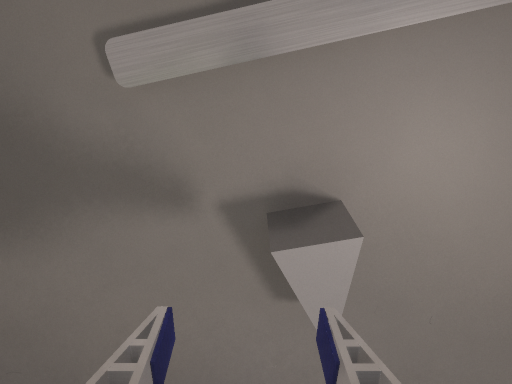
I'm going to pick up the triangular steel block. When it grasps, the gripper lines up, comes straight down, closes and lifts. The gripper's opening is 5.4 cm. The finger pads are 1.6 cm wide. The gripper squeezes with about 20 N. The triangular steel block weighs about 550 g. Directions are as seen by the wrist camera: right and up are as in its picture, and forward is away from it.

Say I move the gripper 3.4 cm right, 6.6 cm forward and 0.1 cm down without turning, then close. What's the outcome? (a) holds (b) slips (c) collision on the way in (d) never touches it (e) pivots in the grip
a

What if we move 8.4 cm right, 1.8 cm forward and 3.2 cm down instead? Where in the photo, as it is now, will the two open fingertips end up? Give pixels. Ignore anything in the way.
[380, 381] and [503, 381]

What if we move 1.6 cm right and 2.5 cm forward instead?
[223, 300] and [342, 301]

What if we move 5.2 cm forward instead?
[199, 282] and [298, 283]

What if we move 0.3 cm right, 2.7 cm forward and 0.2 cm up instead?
[194, 294] and [311, 295]
